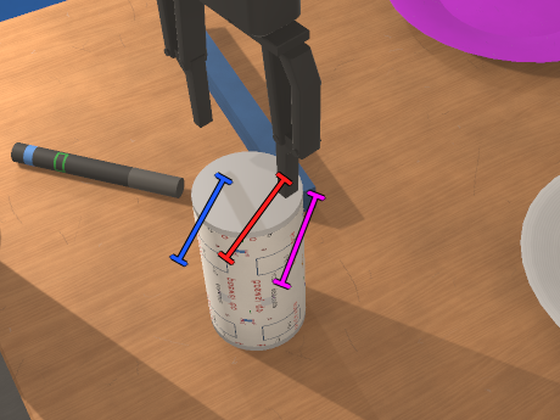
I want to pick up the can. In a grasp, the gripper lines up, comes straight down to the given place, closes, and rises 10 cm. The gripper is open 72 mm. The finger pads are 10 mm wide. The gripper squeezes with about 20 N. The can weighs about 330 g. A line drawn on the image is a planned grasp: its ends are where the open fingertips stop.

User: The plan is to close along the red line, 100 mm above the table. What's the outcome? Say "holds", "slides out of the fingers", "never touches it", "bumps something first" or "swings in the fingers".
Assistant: holds
